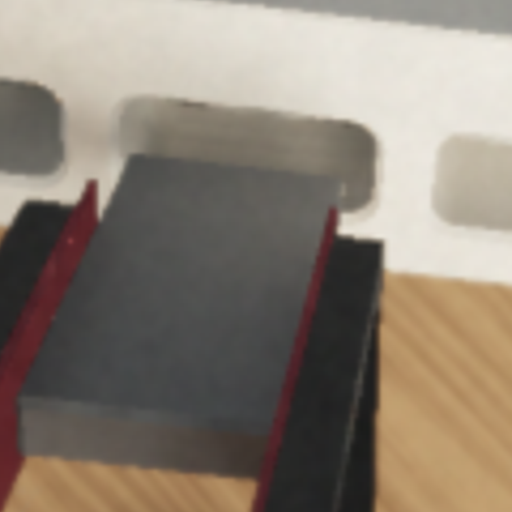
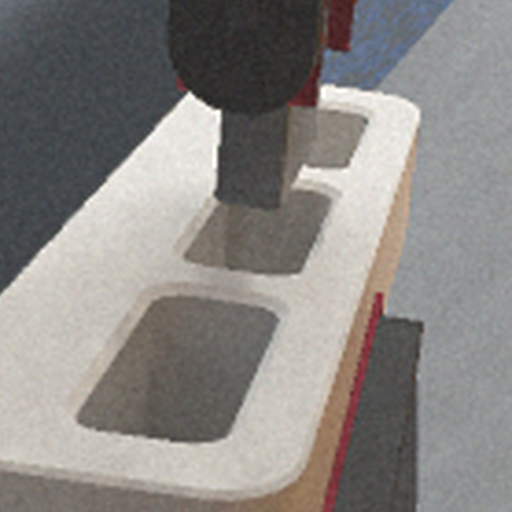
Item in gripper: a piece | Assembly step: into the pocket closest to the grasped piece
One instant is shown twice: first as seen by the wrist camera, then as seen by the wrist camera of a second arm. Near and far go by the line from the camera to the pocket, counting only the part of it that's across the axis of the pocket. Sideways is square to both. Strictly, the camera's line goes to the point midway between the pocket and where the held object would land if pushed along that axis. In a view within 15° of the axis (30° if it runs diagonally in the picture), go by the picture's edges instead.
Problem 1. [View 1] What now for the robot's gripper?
It's lined up and straight, so slide it straight in.

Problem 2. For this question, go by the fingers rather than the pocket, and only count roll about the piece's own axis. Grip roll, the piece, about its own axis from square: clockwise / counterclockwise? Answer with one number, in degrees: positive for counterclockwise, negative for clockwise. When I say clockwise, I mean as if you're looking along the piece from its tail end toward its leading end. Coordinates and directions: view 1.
0
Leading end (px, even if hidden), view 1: (236, 188)
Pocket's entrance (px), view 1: (246, 160)
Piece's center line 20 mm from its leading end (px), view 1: (193, 311)
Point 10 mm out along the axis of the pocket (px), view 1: (227, 216)
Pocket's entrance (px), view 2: (263, 219)
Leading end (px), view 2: (267, 174)
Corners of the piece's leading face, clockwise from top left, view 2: (260, 141), (309, 149), (275, 211), (219, 203)
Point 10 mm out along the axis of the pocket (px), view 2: (271, 129)
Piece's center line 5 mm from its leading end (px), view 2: (271, 129)
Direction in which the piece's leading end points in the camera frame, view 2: [-0.14, 0.93, 0.34]
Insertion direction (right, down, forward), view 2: [-0.14, 0.93, 0.34]
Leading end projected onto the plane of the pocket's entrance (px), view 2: (263, 219)
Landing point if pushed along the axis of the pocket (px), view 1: (246, 160)

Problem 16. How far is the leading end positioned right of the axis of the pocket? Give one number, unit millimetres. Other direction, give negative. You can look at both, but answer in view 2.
0
